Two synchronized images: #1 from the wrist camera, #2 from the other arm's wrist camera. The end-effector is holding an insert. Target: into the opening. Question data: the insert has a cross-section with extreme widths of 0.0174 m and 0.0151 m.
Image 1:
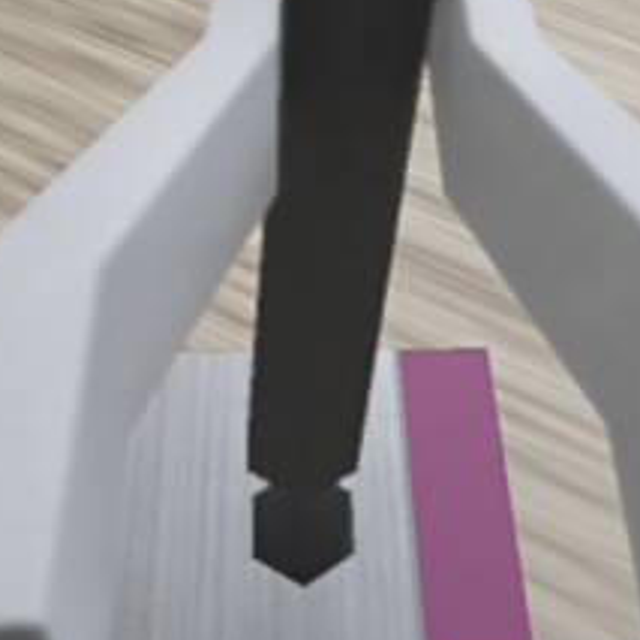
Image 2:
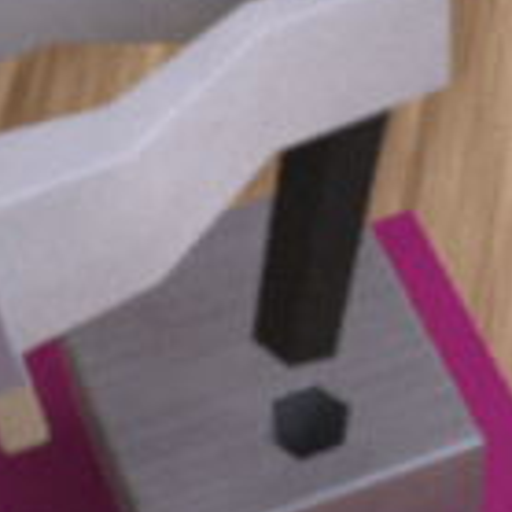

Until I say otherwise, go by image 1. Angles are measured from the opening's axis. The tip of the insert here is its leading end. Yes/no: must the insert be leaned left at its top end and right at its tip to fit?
yes
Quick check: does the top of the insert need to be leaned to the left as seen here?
Yes.
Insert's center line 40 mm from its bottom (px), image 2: (326,173)
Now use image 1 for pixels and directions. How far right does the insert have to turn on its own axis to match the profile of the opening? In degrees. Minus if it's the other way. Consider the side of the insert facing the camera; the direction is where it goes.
+1
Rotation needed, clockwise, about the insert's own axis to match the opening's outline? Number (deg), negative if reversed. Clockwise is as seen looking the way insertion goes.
-1
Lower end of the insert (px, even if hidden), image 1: (301,447)
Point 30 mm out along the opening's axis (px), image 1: (307,433)
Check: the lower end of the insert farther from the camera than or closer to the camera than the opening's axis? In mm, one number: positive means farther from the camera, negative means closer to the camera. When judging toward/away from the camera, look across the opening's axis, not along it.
0
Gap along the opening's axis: 25 mm
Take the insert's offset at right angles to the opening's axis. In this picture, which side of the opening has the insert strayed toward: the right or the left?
It has strayed toward the left.
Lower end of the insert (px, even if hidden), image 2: (296,333)
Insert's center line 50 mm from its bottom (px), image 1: (333,173)
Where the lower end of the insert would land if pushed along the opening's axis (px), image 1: (297,522)
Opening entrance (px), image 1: (302,523)
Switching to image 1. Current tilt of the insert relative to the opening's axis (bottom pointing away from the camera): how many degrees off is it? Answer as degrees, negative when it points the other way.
-11
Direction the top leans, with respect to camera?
Away from the camera.
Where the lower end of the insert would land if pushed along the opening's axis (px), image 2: (305,417)
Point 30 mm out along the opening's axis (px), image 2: (295,321)
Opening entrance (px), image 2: (306,421)
